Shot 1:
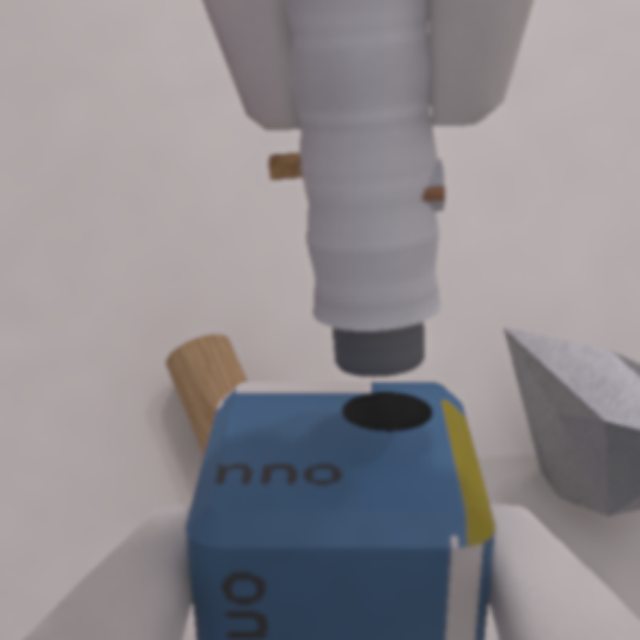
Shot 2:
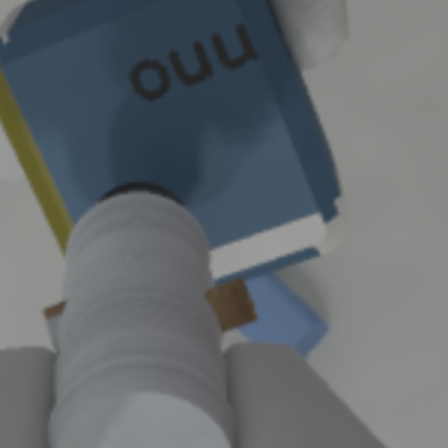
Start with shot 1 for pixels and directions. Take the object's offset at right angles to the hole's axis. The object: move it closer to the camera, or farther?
Farther

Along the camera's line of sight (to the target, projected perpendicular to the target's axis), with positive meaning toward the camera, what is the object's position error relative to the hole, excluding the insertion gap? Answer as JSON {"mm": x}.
{"mm": 2}

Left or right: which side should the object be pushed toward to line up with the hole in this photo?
right

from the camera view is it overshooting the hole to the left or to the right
to the left

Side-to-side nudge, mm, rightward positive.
1 mm

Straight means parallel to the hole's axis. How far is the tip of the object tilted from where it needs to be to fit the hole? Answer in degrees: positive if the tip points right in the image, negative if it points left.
+4°

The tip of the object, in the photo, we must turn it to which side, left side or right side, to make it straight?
left
